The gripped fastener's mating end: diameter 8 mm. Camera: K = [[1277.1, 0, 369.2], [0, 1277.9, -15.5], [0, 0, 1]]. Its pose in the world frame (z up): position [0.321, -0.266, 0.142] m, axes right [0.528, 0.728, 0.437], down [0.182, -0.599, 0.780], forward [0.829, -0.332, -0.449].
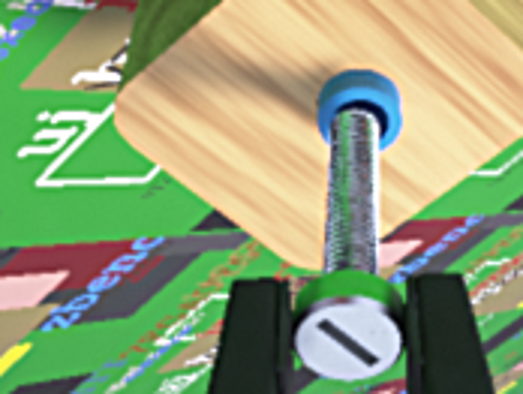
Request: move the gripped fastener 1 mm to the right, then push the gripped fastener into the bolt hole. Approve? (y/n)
No. Tilt the gripped fastener's rear end 2° to the right, pivoting on its tip. Then make that move, and guide it straight in.
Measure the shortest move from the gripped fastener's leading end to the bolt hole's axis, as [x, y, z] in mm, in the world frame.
[0.6, 0.6, 0.5]
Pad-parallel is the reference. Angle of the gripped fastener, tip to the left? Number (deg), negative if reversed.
-2
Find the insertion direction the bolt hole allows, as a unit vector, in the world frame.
[0.60, 0.00, -0.80]
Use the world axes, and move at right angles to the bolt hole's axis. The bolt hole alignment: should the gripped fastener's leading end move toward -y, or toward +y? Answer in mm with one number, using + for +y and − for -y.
1
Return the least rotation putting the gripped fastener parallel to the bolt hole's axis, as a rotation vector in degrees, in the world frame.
[-1, 2, -1]
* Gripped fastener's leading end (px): (354, 127)
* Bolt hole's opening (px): (360, 123)
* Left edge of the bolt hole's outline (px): (330, 124)
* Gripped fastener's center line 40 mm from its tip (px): (349, 308)
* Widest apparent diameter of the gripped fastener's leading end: 47 px
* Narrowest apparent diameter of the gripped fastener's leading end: 38 px
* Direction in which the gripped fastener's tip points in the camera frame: [0.01, -0.51, 0.86]
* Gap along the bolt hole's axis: 1 mm
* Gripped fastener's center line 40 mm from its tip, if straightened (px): (360, 309)
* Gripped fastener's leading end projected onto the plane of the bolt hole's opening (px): (354, 122)
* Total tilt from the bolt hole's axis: 2°
